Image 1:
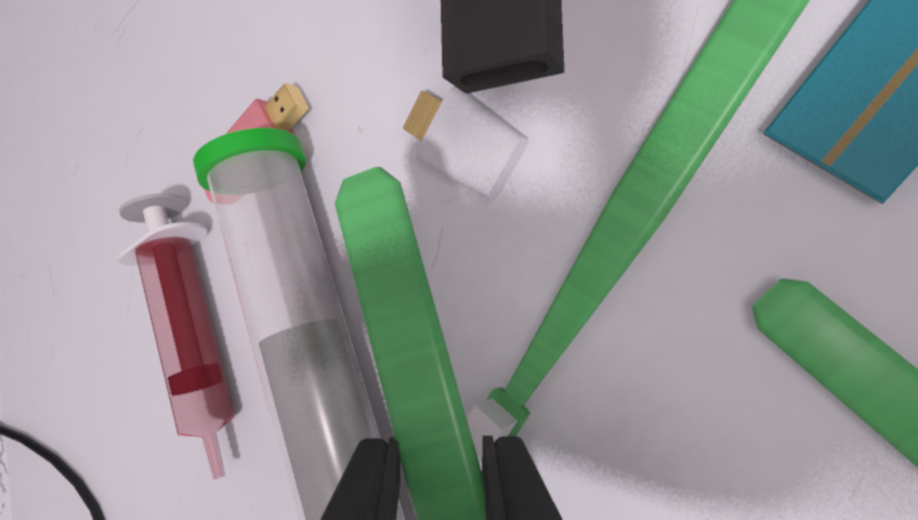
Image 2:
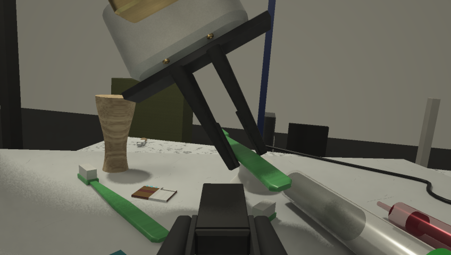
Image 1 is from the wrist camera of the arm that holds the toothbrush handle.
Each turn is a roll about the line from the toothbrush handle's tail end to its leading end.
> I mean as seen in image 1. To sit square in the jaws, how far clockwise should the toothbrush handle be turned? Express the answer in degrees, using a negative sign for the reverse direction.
+17
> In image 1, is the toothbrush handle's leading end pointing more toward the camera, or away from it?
Away
